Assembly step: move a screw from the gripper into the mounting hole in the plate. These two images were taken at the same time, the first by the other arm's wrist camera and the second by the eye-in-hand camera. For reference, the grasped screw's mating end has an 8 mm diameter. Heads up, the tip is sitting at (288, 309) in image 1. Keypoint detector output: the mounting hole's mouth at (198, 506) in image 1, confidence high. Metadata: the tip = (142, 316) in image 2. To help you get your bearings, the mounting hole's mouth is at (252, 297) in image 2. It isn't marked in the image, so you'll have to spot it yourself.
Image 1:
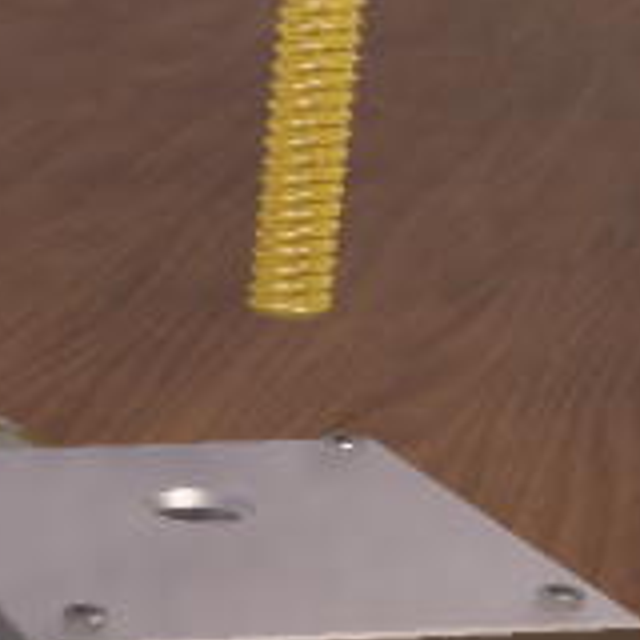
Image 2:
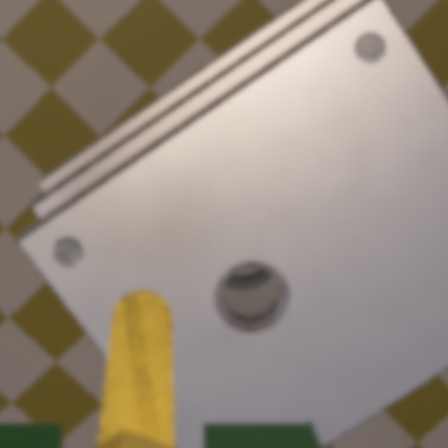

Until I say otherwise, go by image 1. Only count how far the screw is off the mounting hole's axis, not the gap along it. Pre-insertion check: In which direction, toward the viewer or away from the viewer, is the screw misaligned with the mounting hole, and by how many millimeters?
Away from the viewer, 14.3 mm

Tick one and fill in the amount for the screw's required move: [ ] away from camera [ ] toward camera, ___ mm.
Toward camera, 14.3 mm

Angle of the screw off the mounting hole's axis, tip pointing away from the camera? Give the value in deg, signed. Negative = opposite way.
0.0

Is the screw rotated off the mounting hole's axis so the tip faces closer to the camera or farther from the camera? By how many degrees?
0.0°

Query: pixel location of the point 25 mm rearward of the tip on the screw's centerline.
(318, 30)

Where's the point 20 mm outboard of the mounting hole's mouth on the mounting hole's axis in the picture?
(219, 288)

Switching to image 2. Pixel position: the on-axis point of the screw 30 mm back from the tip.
(137, 410)

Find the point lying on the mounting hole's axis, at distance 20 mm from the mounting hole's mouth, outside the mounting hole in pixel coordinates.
(262, 348)

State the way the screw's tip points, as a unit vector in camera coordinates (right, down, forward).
[0.02, -0.21, 0.98]

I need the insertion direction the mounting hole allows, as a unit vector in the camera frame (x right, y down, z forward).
[0.02, -0.21, 0.98]

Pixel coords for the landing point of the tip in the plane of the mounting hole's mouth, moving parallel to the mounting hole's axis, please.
(143, 279)

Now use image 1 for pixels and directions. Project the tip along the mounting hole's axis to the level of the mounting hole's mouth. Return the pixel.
(271, 471)

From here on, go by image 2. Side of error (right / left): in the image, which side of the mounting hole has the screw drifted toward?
Left
